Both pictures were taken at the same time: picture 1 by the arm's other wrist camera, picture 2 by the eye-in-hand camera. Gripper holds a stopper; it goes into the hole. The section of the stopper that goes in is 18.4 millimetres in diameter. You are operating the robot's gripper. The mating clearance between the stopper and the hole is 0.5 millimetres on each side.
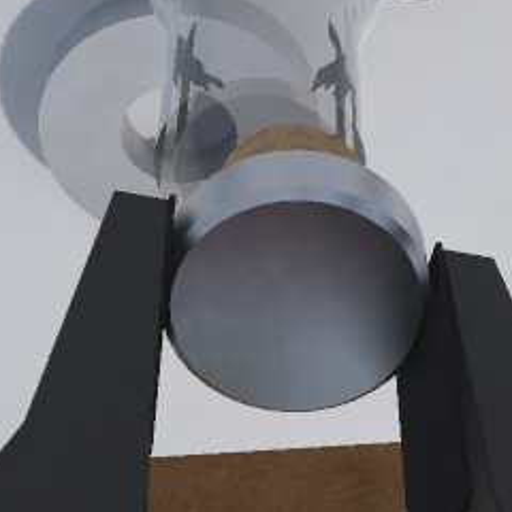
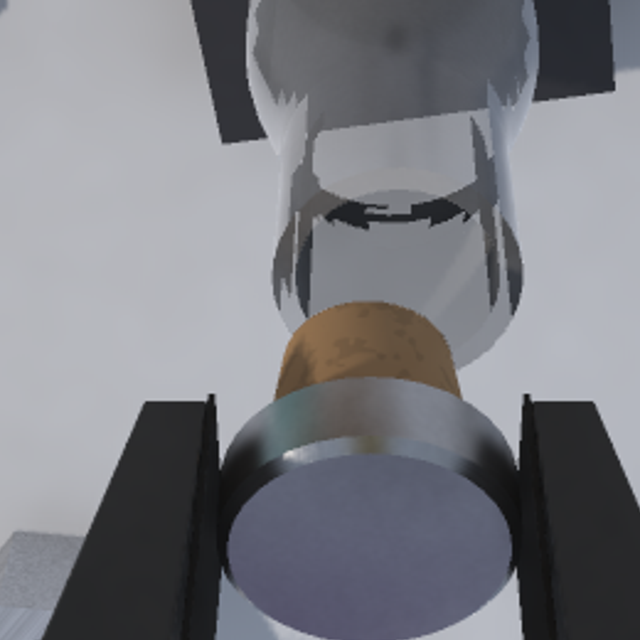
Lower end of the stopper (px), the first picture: (291, 190)
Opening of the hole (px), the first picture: (259, 167)
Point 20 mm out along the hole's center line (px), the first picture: (255, 283)
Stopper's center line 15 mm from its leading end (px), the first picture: (294, 264)
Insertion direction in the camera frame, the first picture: [0.01, -0.68, 0.74]
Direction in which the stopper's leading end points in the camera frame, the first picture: [-0.02, -0.57, 0.82]
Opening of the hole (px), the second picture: (397, 280)
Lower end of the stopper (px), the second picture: (367, 366)
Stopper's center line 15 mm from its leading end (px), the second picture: (368, 483)
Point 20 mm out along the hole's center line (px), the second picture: (400, 404)
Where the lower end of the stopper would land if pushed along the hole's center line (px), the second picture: (367, 316)
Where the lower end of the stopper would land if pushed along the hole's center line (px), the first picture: (292, 143)

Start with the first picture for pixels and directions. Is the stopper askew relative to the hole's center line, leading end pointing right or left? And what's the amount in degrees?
1° left

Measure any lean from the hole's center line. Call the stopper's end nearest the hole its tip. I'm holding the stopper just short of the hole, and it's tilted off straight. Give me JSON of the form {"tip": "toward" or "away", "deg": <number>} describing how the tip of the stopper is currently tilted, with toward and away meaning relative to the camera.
{"tip": "away", "deg": 8}

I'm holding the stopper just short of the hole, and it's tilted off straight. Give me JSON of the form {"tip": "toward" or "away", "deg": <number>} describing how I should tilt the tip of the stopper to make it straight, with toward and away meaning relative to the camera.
{"tip": "toward", "deg": 8}

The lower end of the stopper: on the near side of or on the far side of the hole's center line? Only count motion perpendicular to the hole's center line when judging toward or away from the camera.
Near side

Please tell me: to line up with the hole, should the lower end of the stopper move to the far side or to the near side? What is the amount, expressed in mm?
3 mm to the far side

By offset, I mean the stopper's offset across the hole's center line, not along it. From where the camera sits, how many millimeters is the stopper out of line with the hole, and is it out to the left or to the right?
4 mm, to the right

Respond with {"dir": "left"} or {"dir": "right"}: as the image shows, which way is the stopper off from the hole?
{"dir": "right"}

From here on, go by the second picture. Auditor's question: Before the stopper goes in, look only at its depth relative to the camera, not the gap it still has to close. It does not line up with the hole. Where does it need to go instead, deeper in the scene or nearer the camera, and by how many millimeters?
Nearer the camera, 4 mm
